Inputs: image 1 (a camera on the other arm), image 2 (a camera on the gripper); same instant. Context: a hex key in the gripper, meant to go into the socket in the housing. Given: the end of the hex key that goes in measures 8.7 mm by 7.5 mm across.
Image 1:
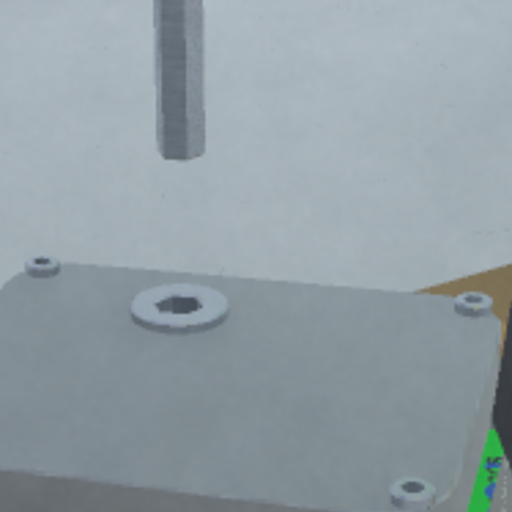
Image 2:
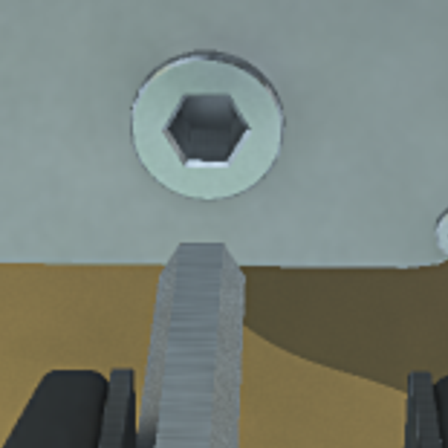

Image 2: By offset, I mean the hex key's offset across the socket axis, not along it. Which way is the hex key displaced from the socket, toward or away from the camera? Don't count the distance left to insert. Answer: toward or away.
away
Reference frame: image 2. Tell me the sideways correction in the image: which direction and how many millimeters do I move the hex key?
Left, 1 mm
